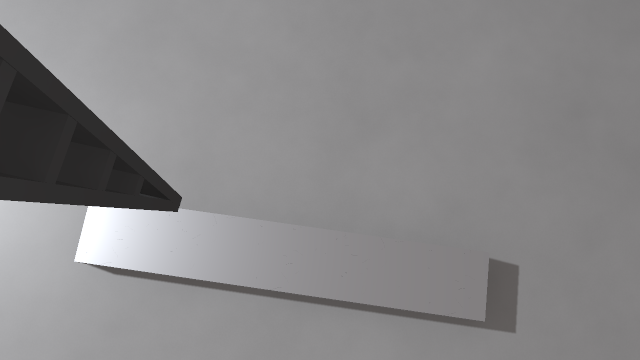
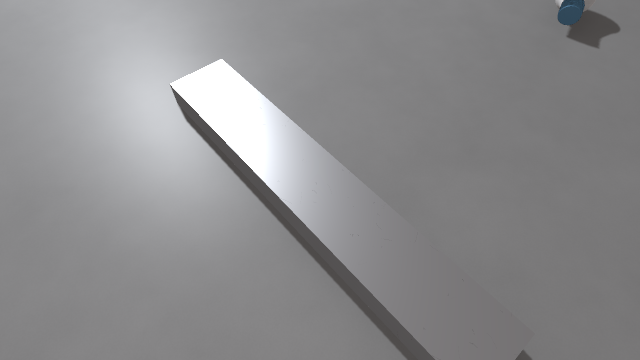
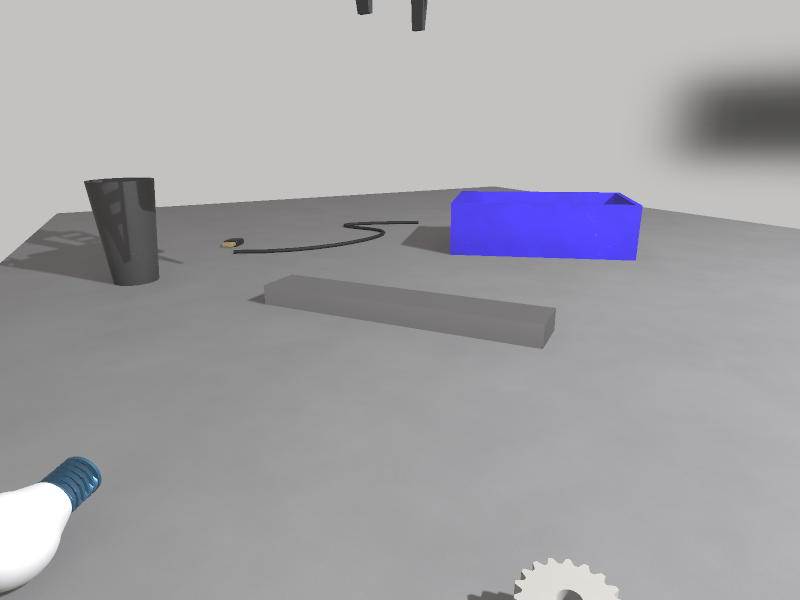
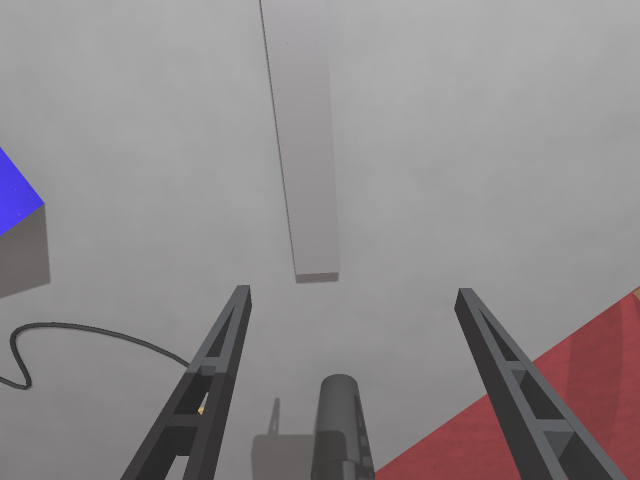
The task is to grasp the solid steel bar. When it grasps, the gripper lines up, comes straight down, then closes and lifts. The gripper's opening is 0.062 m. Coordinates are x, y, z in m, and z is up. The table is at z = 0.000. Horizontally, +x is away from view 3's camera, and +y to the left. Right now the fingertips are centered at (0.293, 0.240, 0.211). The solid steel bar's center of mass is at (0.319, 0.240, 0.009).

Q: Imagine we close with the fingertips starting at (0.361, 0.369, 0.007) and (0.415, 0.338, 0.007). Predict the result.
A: The fingers miss it, and close on air.
